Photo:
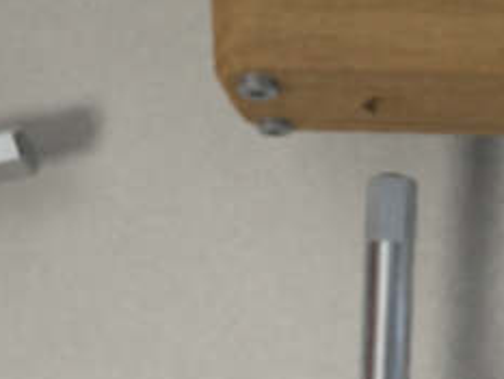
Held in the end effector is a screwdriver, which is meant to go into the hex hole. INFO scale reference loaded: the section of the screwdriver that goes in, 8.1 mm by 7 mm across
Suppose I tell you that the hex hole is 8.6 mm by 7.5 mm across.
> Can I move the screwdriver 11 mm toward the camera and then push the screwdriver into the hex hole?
No. Tilt the screwdriver's back end 3° right, pivoting on its leading end. Then make that move, and guide it straight in.
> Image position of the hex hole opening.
(391, 106)
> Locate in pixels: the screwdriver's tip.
(392, 178)
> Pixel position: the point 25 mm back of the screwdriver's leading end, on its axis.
(386, 342)
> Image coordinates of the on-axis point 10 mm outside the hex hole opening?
(391, 182)
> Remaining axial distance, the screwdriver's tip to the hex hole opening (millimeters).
7 mm
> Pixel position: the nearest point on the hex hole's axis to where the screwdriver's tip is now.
(391, 158)
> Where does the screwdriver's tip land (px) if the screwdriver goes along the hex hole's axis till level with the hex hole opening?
(391, 132)
